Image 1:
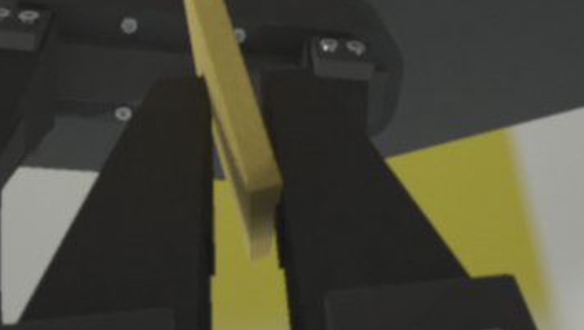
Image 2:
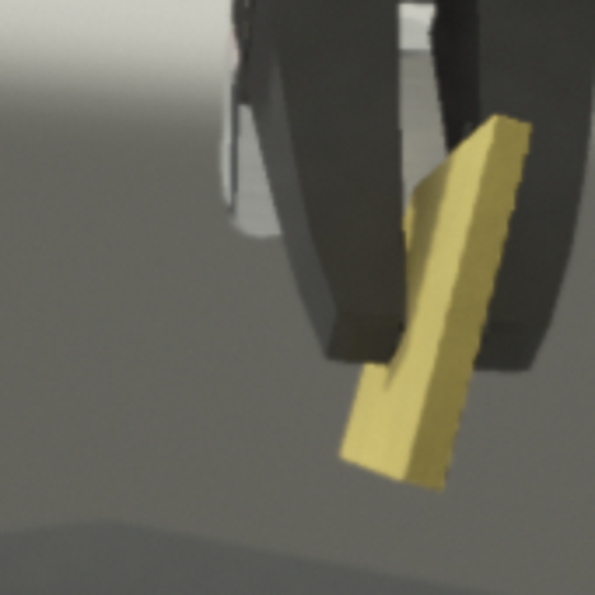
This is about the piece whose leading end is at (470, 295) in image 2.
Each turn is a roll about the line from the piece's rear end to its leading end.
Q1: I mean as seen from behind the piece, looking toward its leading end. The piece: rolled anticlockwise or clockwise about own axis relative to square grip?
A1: anticlockwise
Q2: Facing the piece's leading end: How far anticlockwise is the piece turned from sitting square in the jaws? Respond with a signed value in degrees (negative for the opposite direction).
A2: -13
